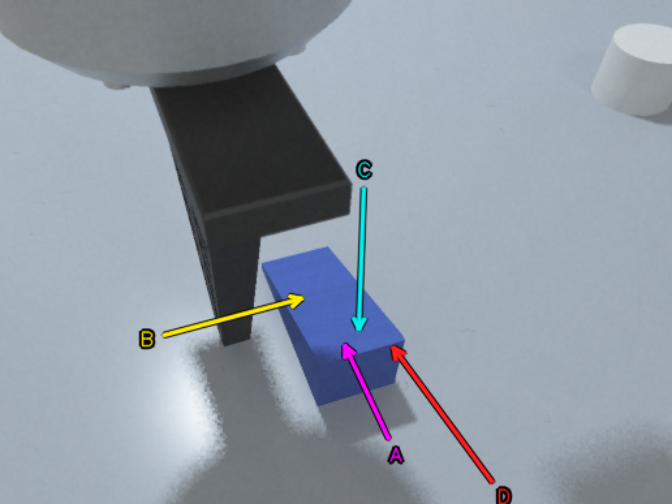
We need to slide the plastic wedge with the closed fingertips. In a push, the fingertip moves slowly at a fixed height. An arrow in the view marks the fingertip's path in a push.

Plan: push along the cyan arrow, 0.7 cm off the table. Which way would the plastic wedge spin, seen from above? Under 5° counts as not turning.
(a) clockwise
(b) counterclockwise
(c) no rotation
c
